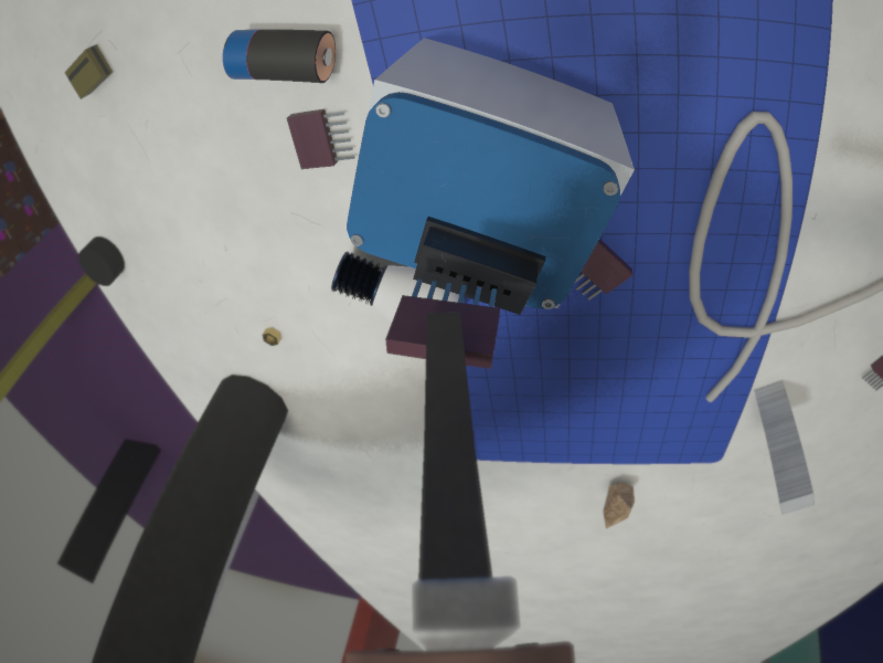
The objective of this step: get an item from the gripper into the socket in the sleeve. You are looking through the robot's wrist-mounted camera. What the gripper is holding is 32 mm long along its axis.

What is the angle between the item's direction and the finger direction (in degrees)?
14.0
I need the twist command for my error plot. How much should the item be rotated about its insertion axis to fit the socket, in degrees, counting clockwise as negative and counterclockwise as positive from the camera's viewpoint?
-14.3°
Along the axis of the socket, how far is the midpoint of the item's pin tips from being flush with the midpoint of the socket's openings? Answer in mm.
8.9 mm
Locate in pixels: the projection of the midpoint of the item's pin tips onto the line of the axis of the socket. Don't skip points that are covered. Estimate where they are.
(469, 297)
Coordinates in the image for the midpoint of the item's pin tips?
(456, 285)
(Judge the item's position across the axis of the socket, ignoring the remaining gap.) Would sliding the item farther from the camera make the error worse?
No
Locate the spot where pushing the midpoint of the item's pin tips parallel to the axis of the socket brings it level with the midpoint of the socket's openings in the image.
(461, 270)
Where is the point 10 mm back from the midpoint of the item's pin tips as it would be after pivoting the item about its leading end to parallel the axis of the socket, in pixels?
(451, 305)
